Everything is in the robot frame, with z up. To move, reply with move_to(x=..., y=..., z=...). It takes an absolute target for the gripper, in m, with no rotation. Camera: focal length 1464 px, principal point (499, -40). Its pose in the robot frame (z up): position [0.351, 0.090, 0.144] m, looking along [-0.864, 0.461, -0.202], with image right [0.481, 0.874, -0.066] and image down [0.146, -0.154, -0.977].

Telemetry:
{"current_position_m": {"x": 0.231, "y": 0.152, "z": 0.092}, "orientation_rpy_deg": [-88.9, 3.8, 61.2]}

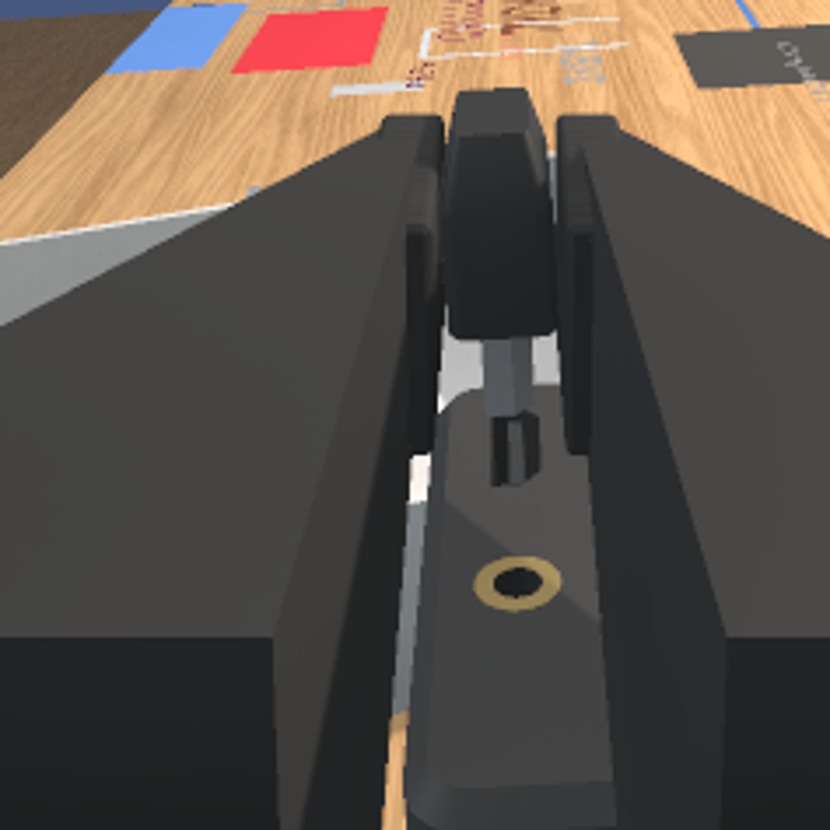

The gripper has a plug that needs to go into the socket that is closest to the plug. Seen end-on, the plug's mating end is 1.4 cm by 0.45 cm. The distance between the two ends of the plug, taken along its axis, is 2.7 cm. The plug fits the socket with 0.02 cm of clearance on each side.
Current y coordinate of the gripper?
0.152 m
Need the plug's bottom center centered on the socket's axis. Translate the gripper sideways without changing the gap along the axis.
move_to(x=0.231, y=0.152, z=0.092)
